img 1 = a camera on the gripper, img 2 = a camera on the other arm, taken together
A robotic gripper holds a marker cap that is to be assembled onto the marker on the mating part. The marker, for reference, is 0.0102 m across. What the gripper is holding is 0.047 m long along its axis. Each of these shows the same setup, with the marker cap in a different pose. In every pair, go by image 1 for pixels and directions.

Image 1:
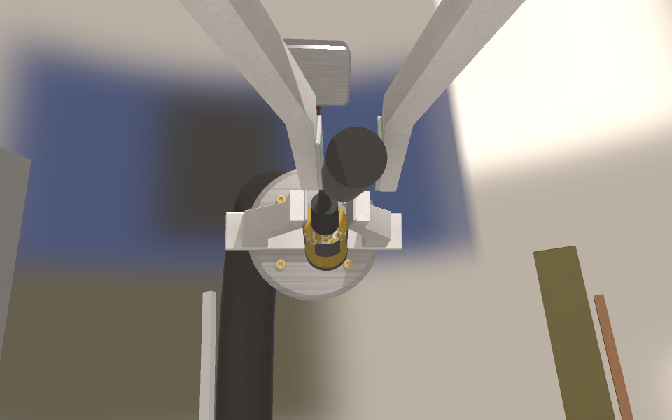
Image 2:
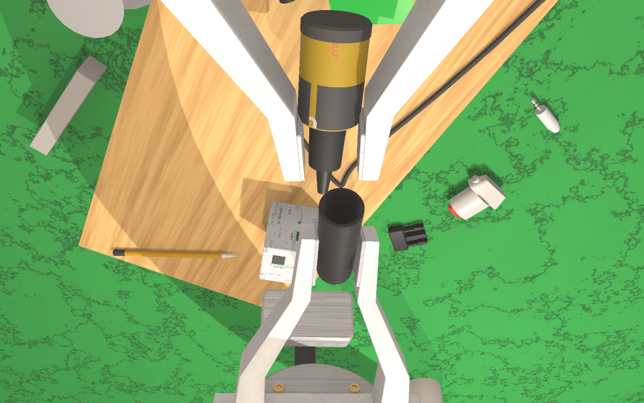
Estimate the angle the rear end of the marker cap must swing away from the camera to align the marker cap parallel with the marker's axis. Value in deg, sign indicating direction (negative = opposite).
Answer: +26
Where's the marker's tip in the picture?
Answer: x=323, y=189
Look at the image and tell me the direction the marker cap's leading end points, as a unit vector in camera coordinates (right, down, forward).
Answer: [-0.06, 0.05, 1.00]

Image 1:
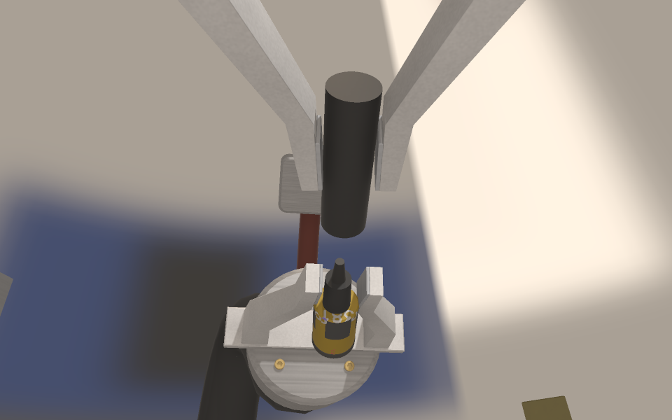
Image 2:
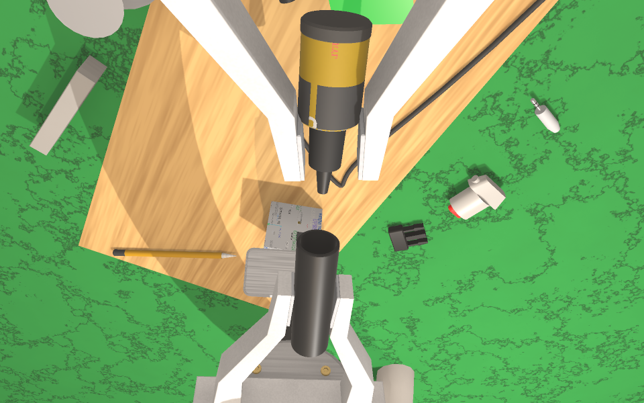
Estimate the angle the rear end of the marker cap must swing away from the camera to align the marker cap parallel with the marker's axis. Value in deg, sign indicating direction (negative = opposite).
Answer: 0
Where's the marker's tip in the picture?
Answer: x=339, y=261
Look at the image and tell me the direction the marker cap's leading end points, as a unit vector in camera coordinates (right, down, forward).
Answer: [-0.05, 0.71, 0.70]

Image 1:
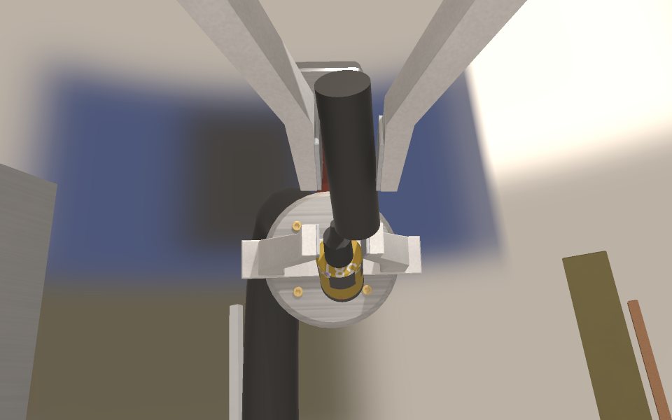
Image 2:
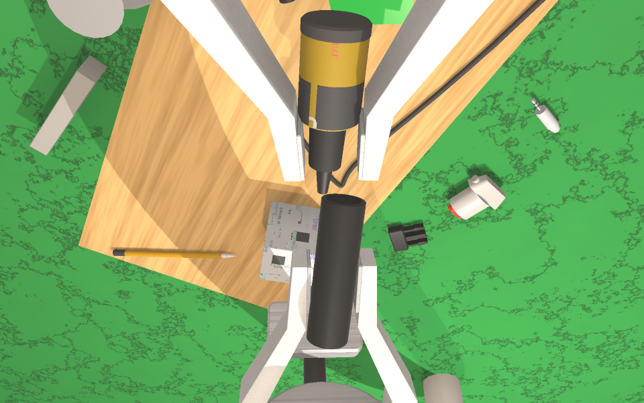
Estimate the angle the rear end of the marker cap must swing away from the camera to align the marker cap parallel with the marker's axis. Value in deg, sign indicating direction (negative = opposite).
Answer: -19
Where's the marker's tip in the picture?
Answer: x=335, y=223
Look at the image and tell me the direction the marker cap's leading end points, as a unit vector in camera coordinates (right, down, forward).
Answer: [0.10, 0.75, 0.65]

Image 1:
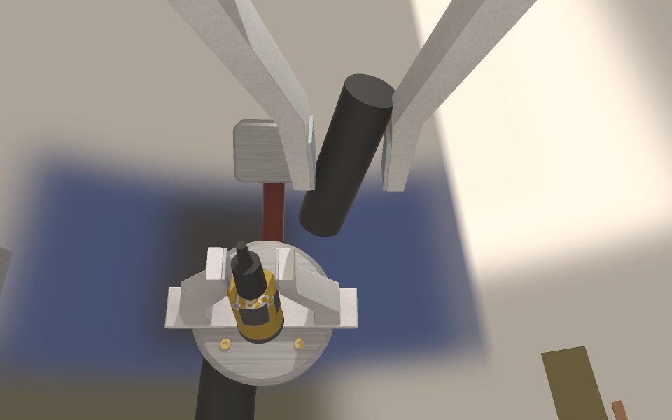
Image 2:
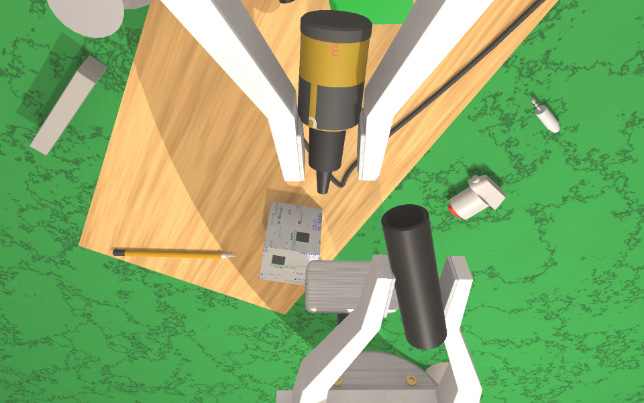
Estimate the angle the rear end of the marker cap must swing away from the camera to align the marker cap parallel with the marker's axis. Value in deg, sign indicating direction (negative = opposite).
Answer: -2
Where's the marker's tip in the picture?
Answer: x=240, y=245
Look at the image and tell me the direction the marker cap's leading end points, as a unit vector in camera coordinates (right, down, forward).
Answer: [-0.29, 0.68, 0.67]
